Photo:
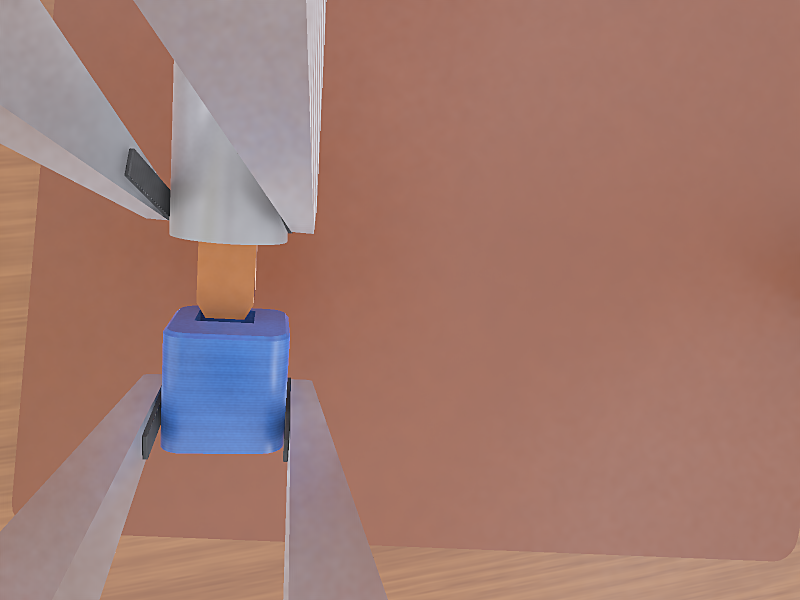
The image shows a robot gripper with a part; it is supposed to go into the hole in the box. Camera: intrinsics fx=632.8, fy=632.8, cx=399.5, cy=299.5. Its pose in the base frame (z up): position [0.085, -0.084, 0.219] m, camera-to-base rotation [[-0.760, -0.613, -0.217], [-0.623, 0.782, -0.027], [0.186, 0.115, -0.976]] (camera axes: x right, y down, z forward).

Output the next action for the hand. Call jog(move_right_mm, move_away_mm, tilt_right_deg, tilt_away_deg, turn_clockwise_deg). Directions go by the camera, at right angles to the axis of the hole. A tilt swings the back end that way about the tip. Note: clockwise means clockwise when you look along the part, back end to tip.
jog(0.0, 0.0, 0, 0, 0)
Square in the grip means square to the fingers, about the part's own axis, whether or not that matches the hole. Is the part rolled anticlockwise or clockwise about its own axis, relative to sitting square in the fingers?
Anticlockwise
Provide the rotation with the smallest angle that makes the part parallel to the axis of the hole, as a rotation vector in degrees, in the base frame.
[0, 0, 0]
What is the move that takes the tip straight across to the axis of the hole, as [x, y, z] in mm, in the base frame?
[0.0, 0.0, 0.0]
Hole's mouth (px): (226, 315)
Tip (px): (226, 314)
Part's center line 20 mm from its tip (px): (230, 227)
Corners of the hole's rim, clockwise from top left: (200, 308), (255, 310), (253, 323), (194, 320)
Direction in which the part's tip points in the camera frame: [-0.09, 0.98, 0.18]
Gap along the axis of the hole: 0.2 mm
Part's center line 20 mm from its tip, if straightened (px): (230, 227)
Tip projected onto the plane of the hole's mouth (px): (226, 315)
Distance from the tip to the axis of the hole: 0.0 mm
